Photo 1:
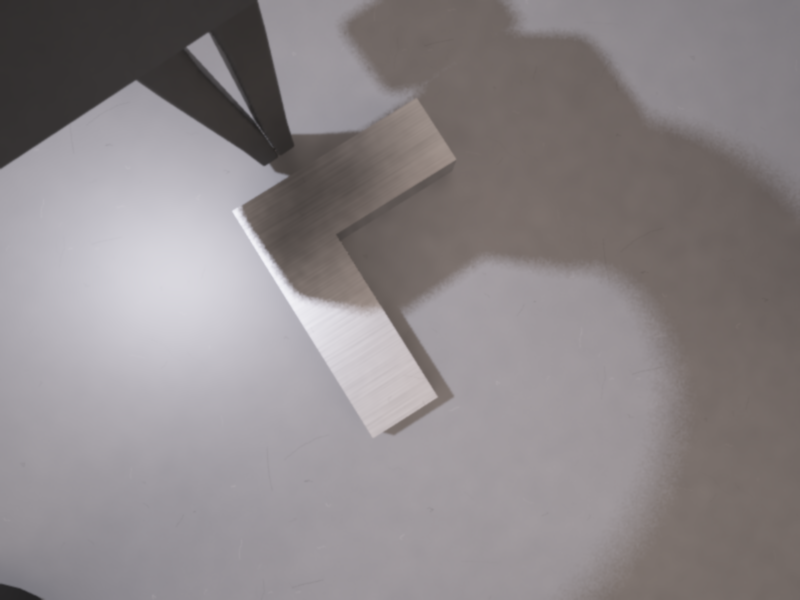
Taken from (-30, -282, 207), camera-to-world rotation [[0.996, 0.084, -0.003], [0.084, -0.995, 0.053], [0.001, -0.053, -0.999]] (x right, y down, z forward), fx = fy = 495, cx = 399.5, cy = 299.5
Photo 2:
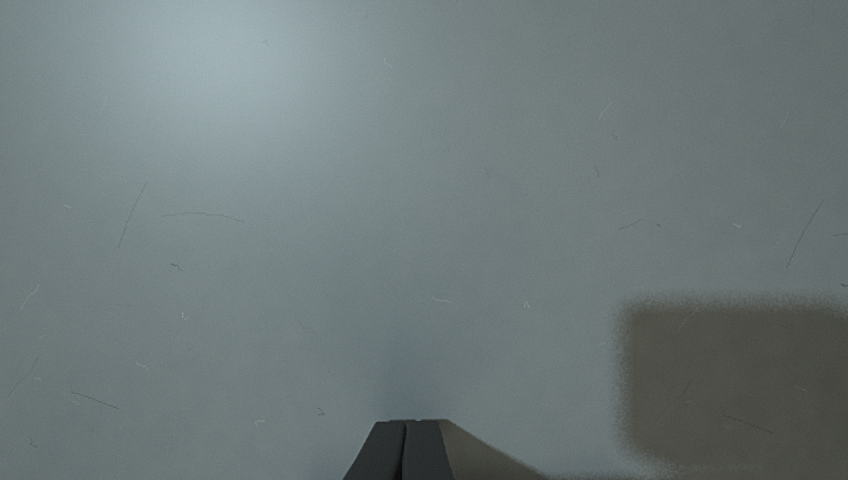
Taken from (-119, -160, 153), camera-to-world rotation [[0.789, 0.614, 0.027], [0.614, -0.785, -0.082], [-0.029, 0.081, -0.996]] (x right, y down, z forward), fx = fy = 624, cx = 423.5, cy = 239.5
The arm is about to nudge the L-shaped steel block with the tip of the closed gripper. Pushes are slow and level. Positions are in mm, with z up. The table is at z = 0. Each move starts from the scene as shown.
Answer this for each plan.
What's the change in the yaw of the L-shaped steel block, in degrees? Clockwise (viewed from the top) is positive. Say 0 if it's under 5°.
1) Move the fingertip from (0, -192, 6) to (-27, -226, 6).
0
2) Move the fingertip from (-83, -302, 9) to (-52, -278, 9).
-14
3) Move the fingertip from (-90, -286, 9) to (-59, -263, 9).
0
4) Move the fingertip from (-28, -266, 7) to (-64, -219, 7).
-9
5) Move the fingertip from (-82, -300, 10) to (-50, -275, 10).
-15
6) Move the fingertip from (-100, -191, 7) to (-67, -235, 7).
0
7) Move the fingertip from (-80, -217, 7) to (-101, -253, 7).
-10
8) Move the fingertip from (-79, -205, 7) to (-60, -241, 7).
0
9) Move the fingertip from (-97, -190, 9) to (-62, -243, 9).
0
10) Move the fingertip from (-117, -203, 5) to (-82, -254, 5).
-13
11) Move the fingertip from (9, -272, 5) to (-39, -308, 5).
23
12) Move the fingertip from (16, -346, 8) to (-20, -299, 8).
0
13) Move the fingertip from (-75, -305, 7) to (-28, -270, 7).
-36
